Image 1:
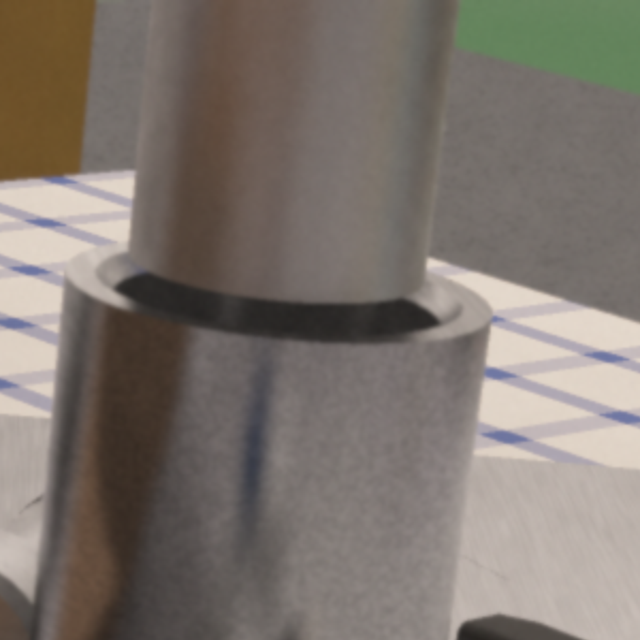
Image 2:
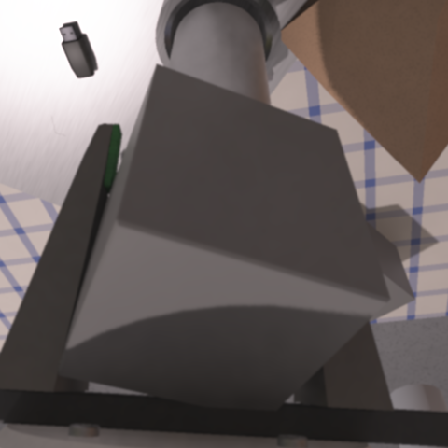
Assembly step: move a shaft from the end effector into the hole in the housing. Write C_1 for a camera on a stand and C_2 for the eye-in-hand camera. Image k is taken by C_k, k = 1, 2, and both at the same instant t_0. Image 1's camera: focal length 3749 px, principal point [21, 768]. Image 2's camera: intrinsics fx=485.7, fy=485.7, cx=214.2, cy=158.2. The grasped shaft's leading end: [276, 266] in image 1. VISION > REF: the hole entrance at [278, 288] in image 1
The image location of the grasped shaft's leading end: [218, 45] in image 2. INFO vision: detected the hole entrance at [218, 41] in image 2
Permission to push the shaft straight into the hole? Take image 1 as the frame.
Yes. It's lined up and straight, so push it straight in.
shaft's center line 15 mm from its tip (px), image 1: [292, 123]
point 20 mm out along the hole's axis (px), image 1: [300, 97]
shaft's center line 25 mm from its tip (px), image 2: [217, 79]
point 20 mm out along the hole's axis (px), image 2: [217, 67]
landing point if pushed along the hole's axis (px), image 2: [218, 43]
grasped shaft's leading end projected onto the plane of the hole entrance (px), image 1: [273, 286]
